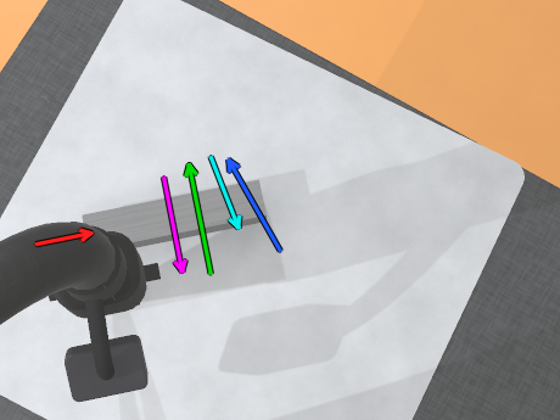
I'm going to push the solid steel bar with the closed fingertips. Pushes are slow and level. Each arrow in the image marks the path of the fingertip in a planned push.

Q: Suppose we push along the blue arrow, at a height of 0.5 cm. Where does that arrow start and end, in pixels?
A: From [280, 250] to [228, 160]

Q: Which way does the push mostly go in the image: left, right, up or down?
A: up

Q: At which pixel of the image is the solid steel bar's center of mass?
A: [175, 218]

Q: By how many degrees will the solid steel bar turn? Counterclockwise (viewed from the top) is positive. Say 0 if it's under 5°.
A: 42
